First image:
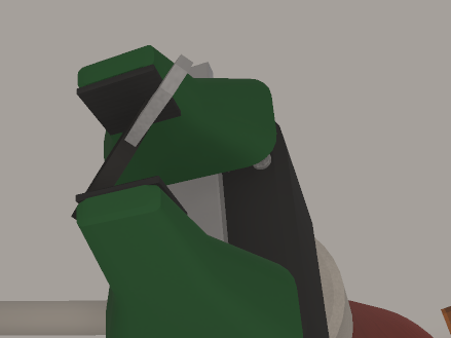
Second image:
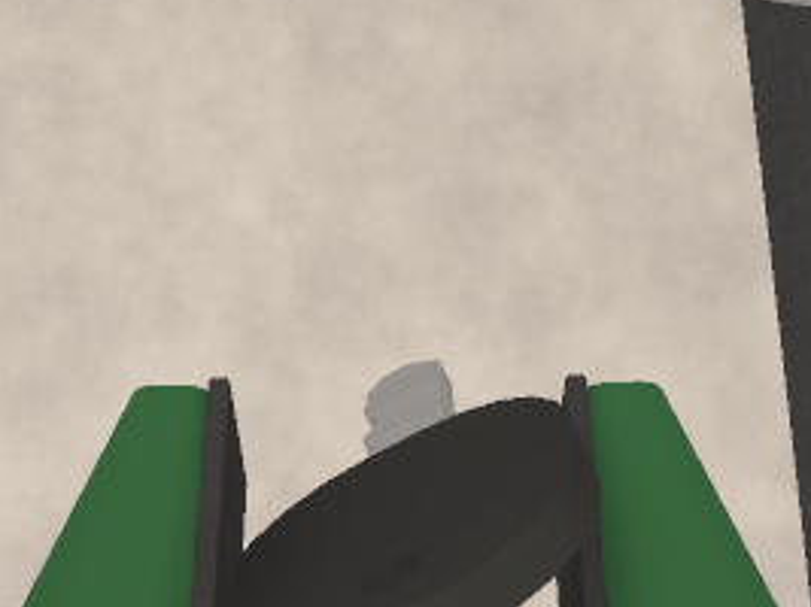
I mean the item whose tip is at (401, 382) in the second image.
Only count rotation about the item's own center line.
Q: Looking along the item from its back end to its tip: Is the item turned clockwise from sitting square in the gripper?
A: no
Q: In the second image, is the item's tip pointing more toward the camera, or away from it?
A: away
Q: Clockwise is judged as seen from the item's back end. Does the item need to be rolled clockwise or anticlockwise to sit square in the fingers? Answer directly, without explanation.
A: clockwise
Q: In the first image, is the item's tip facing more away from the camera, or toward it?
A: toward
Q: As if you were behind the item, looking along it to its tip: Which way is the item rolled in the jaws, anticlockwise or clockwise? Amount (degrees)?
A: 28° anticlockwise
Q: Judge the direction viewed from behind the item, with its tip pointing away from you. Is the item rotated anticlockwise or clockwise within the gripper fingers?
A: anticlockwise
